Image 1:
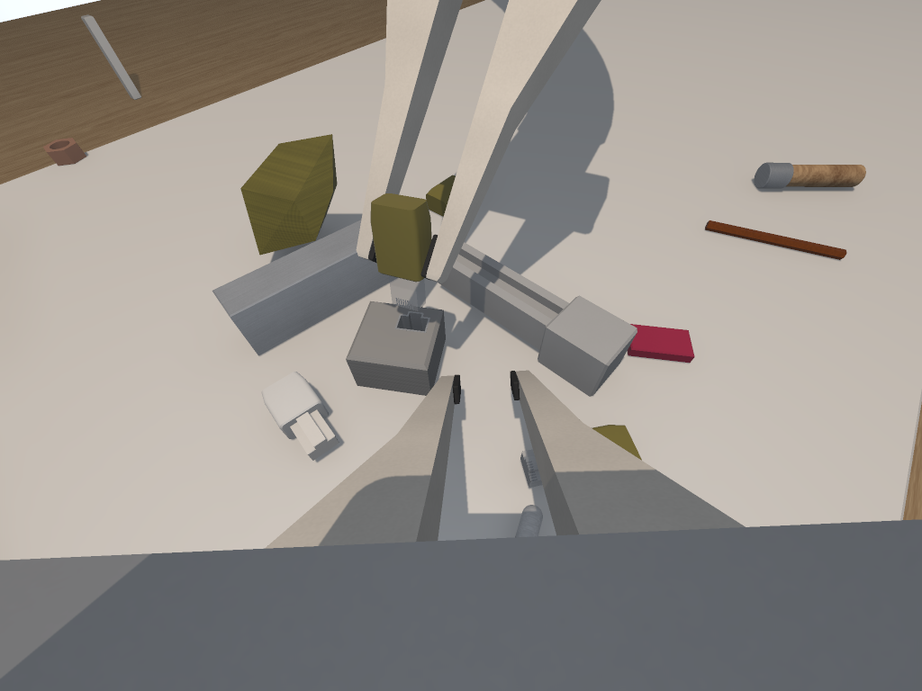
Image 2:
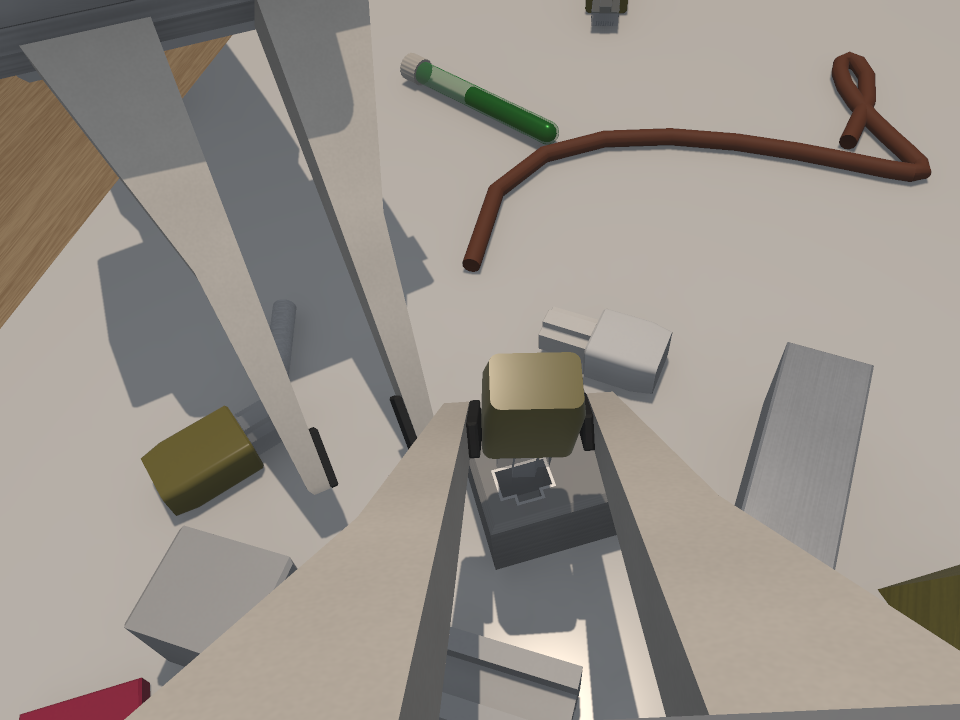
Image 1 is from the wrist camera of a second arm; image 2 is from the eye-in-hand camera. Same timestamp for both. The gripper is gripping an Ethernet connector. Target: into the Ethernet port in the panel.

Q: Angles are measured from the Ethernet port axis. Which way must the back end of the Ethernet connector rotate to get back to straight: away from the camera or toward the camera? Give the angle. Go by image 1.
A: Toward the camera, 12°
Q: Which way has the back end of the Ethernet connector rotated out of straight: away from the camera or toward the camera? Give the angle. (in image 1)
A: Away from the camera, 12°
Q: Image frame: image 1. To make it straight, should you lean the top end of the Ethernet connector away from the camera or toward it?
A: toward
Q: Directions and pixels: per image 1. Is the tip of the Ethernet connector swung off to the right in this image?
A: No.
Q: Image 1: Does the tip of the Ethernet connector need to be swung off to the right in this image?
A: Yes.
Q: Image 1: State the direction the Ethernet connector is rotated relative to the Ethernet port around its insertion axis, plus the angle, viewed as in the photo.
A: clockwise, 14°
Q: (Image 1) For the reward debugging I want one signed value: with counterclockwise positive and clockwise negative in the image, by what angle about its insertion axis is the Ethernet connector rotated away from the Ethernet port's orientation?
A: -14°
